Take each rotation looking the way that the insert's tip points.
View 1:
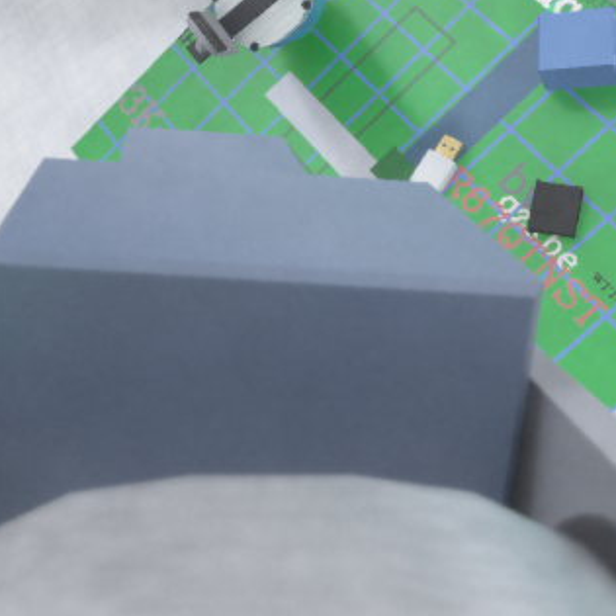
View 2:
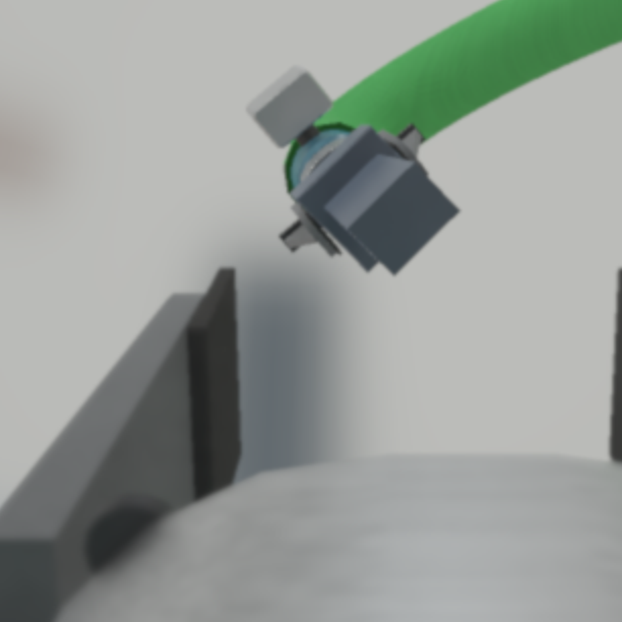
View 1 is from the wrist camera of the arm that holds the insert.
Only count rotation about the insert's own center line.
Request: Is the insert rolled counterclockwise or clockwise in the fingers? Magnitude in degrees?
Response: clockwise, 4.1°
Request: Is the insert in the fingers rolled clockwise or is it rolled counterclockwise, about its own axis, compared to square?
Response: clockwise
